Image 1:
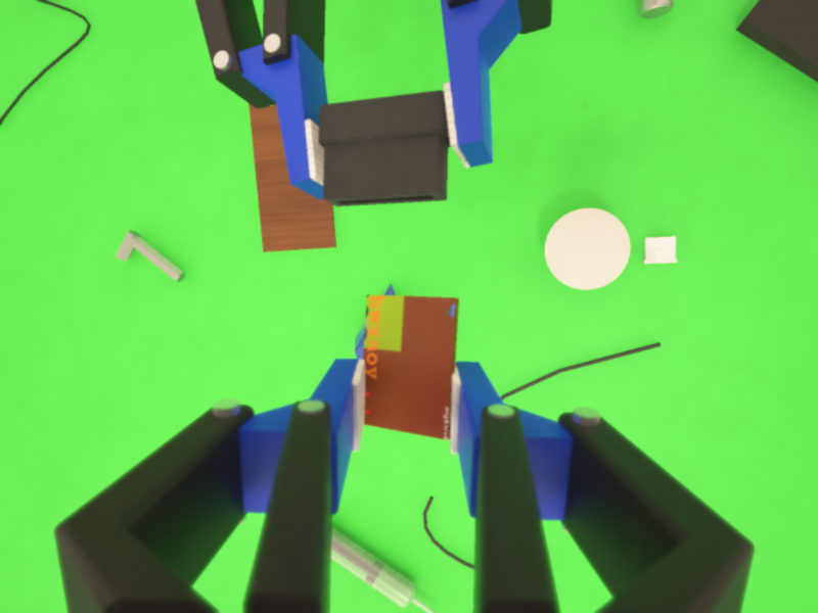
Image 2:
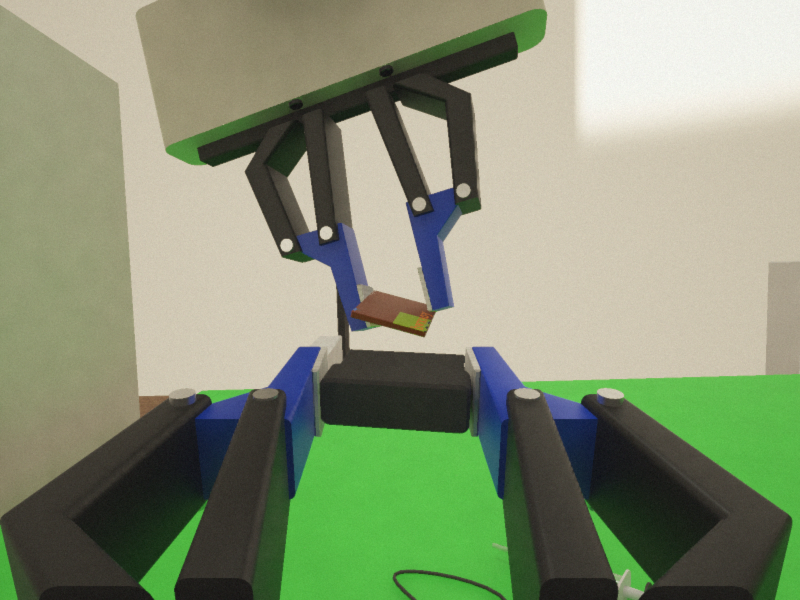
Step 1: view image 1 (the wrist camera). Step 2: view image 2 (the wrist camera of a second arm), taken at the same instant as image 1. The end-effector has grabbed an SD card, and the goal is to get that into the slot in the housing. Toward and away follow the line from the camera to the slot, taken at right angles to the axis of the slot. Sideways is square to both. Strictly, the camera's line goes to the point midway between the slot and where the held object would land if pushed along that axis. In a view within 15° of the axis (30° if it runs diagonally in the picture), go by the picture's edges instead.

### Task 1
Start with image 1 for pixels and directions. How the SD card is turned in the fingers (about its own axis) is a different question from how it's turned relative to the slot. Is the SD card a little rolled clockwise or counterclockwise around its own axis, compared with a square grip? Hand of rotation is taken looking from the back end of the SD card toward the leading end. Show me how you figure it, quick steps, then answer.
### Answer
Across its leading end, its midline runs from (369, 294) to (457, 297)
Square in the fingers, that would run from (360, 293) to (461, 299)
So it's rolled about 30° counterclockwise
Final answer: counterclockwise

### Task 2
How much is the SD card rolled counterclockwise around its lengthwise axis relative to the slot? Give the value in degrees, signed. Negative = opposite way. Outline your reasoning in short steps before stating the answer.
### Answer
Across its leading end, its midline runs from (369, 294) to (457, 297)
Matched to the slot, that would run from (364, 293) to (461, 298)
So it's rolled about 13° counterclockwise
Final answer: 13

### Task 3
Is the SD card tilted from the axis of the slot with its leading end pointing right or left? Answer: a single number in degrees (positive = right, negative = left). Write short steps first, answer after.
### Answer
Leading end at (411, 296)
30 mm back along its center line: (403, 422)
If it were straight, that would be at (408, 423)
The difference has a component of 4.5 px left
At about 4.25 px/mm, that's 4.5 / 4.25 = 1.1 mm
Its back end leans asin(1.1 / 30) = 2° that way, so its leading end points right
Final answer: 2

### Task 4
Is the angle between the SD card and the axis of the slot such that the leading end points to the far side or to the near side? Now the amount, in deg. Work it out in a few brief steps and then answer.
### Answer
If it were straight, the SD card would be seen about 86° from end-on
It's seen about 88° from end-on
Its back end leans 88 - 86 = 2° to the far side, so its leading end points to the near side
Final answer: near side, 2 deg

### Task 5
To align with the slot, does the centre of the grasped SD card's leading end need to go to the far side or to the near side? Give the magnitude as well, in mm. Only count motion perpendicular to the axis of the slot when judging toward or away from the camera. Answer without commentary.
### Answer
far side, 6.3 mm

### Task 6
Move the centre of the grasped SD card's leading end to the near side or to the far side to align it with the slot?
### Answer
far side

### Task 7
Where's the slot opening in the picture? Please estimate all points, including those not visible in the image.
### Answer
(384, 200)

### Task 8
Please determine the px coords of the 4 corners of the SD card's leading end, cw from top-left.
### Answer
(366, 294), (455, 297), (459, 298), (371, 294)

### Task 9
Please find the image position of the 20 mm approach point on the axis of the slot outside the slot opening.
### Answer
(382, 279)

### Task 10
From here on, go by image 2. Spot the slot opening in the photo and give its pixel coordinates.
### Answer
(406, 366)

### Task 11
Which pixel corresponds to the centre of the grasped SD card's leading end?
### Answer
(387, 324)

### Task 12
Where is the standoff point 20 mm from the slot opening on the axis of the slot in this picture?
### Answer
(414, 341)

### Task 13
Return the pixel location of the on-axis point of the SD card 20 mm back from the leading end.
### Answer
(399, 308)

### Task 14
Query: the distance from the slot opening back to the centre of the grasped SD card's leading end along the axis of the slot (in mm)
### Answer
24.4 mm

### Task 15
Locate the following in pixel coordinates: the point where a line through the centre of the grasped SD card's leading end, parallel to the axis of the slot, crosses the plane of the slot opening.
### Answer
(373, 351)

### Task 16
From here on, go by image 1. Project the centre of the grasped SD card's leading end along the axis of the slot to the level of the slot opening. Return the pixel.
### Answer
(413, 194)
